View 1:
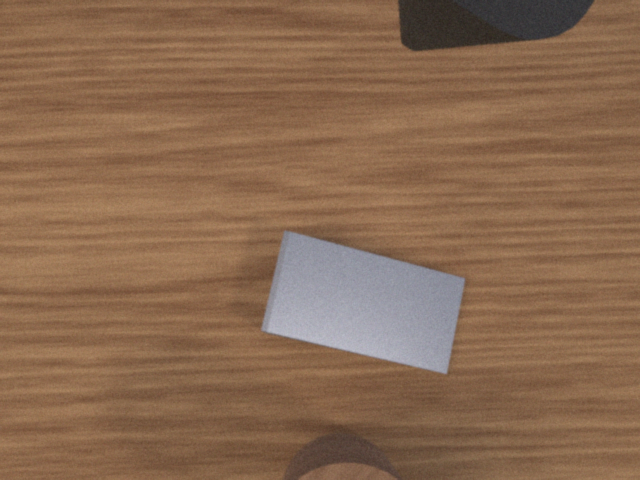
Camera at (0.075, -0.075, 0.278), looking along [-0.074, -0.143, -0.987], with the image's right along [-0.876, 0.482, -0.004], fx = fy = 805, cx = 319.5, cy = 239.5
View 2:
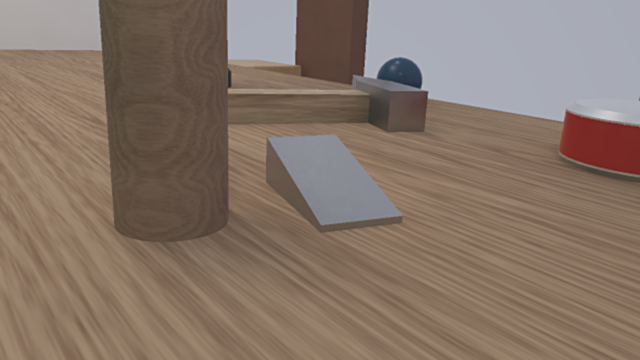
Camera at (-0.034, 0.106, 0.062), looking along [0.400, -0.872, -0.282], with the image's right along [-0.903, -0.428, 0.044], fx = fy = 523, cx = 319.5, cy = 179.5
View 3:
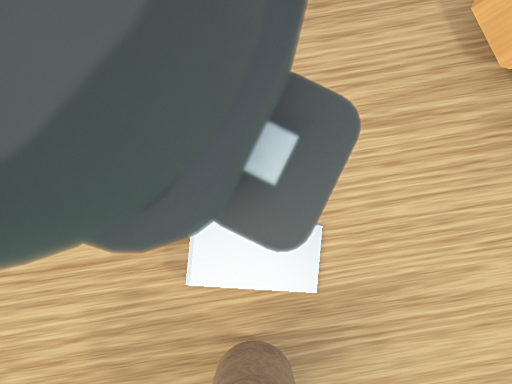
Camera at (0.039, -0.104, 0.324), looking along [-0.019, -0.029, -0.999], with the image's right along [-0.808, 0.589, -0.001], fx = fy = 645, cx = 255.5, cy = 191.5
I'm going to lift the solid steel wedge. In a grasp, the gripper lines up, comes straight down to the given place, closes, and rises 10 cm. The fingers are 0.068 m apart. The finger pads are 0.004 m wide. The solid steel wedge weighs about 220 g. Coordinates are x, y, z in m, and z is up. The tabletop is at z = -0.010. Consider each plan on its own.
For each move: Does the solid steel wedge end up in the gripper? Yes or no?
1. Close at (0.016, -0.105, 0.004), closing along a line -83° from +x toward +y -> No
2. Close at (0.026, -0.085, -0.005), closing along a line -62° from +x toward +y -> No
